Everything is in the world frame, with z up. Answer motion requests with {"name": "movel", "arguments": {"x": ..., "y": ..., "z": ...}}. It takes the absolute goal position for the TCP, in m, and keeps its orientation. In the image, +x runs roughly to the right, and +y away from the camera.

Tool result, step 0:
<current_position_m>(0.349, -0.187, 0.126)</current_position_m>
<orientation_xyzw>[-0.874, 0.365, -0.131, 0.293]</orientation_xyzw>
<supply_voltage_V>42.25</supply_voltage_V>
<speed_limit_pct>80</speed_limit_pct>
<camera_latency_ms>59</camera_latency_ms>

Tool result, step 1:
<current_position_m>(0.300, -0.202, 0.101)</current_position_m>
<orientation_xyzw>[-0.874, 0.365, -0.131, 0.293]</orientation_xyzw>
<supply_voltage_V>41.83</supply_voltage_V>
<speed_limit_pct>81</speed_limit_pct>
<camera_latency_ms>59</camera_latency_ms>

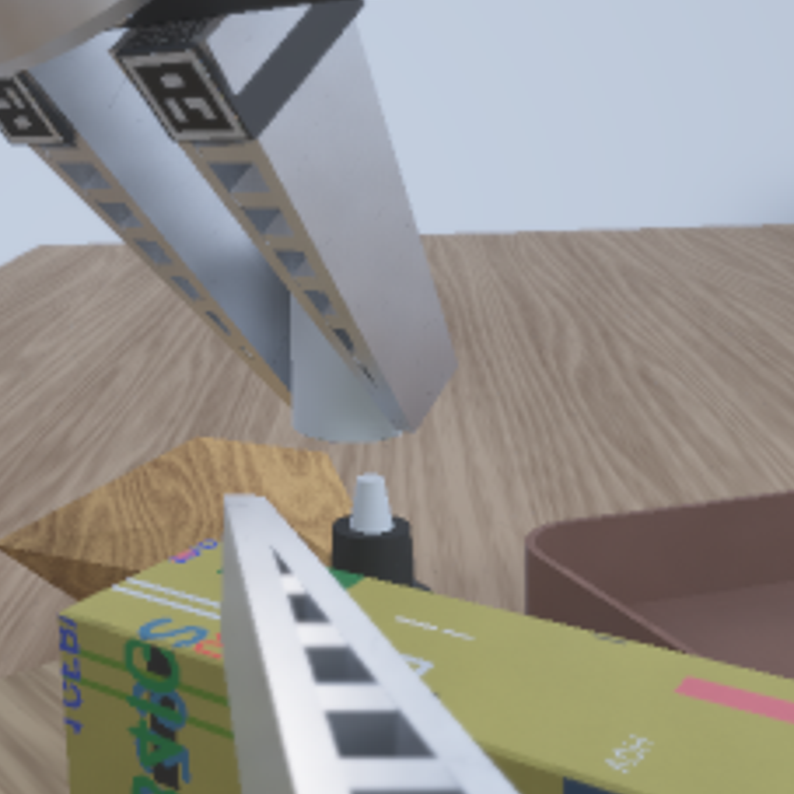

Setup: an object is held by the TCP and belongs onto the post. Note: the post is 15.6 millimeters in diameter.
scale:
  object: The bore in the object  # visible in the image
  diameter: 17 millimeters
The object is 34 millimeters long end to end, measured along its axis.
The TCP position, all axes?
(0.300, -0.202, 0.101)
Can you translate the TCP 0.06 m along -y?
{"name": "movel", "arguments": {"x": 0.300, "y": -0.262, "z": 0.101}}
